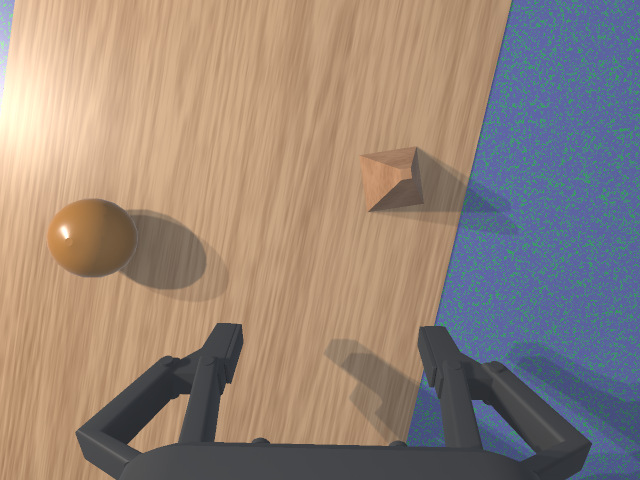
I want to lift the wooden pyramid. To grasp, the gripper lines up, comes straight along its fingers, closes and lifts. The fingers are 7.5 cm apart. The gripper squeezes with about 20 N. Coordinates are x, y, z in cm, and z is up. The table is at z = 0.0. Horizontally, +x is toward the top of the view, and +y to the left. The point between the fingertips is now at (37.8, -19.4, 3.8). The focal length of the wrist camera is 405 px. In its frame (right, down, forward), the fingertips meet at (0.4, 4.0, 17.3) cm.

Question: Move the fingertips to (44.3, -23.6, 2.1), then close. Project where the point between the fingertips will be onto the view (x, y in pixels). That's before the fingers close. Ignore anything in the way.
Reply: (425, 183)

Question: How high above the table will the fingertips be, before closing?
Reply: 2.1 cm

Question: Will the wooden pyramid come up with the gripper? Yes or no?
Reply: Yes

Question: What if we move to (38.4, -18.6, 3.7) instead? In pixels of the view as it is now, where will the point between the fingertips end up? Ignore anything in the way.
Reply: (313, 320)

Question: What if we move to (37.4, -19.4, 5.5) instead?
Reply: (329, 358)
